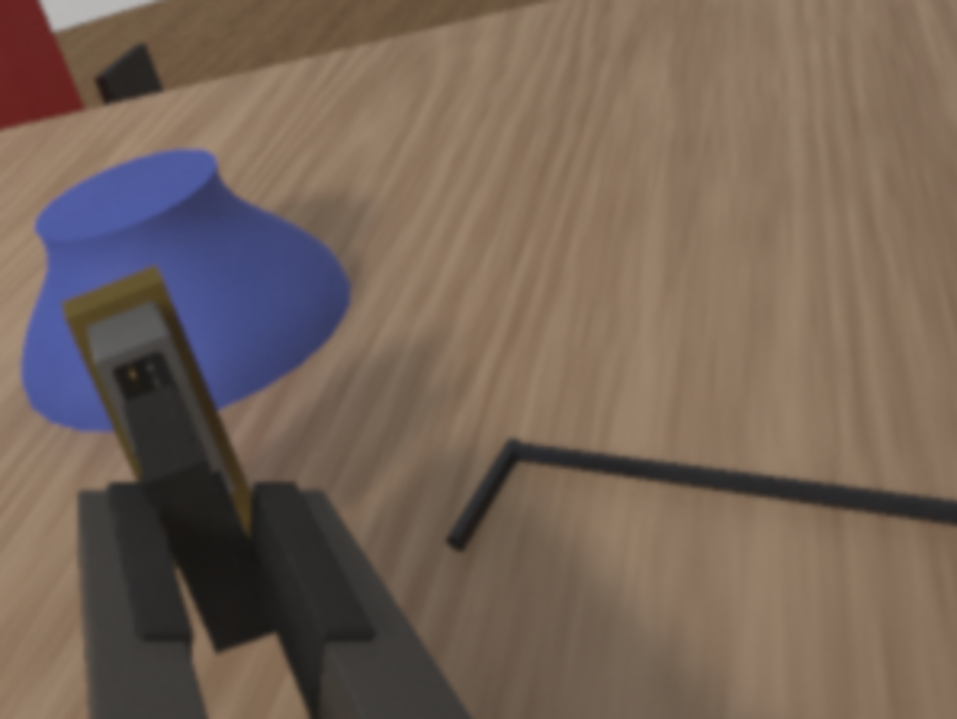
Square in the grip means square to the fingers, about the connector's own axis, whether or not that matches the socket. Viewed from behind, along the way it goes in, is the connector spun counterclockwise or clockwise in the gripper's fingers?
counterclockwise
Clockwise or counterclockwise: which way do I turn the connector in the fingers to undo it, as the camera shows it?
clockwise
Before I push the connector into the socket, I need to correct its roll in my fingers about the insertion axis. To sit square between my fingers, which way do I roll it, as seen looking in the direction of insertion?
Clockwise
